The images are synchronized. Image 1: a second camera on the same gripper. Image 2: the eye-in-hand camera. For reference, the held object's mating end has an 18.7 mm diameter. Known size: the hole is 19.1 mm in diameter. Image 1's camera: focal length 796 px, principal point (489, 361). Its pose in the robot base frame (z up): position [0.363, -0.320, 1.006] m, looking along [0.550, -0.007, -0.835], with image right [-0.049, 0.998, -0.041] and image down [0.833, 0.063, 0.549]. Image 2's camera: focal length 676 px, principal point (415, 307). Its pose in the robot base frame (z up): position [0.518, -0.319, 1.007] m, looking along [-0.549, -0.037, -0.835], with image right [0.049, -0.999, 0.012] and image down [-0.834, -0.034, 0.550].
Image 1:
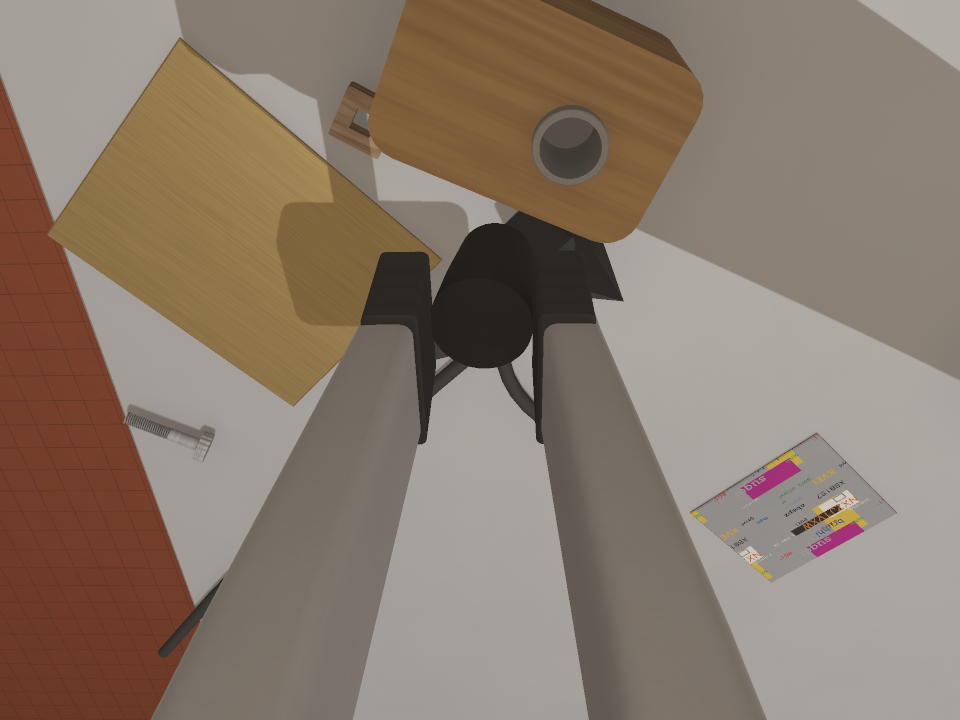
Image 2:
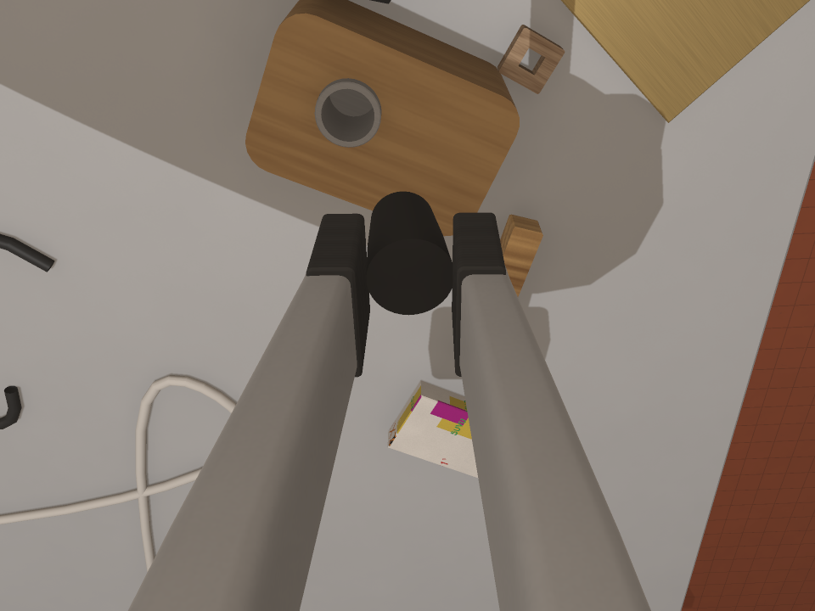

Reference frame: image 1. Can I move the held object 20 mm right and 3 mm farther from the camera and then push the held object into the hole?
No. Tilt the held object's rear end 4 degrees right, pivoting on its tip. Then make that move, and slide it straight in.

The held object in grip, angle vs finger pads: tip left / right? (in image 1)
right
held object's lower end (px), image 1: (496, 257)
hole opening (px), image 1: (570, 148)
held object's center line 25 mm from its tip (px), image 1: (483, 314)
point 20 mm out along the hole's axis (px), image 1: (573, 171)
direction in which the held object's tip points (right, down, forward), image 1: [0.11, -0.55, 0.83]
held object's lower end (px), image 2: (402, 220)
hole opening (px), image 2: (347, 115)
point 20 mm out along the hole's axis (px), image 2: (343, 134)
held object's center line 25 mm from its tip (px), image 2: (409, 268)
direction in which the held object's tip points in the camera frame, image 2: [-0.08, -0.55, 0.83]
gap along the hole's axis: 80 mm
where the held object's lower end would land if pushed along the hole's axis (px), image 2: (403, 121)
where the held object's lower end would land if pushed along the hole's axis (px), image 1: (505, 141)

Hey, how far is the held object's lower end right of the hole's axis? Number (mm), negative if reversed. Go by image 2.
20
